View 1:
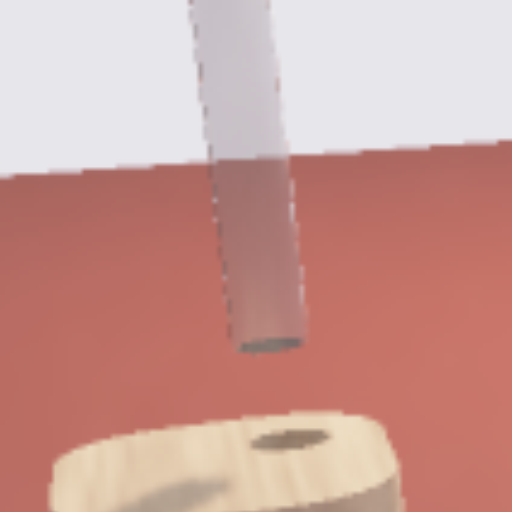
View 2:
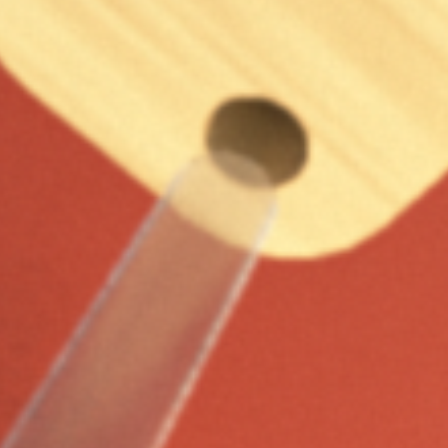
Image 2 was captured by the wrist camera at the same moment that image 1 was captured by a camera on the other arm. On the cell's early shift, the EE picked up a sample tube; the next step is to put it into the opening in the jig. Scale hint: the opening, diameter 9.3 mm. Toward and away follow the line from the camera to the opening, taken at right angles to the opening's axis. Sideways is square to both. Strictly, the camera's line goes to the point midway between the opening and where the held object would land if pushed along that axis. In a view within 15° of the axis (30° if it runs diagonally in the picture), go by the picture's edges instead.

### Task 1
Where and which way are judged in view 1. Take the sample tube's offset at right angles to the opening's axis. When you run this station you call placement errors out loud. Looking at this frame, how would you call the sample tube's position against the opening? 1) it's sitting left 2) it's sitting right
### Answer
1

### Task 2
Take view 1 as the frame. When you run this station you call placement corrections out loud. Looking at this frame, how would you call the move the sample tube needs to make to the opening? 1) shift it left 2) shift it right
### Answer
2
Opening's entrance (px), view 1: (289, 440)
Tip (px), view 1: (270, 345)
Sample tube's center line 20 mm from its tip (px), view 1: (249, 163)
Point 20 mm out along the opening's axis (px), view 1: (268, 261)
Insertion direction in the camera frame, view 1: [0.10, 0.95, 0.30]
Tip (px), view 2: (227, 194)
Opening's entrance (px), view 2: (256, 142)
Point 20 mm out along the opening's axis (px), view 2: (190, 258)
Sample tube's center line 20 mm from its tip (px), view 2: (152, 326)
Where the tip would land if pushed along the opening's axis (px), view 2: (261, 135)
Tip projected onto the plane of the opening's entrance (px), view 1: (282, 441)

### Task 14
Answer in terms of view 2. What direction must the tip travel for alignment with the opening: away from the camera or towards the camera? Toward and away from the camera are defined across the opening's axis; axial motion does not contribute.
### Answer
Away
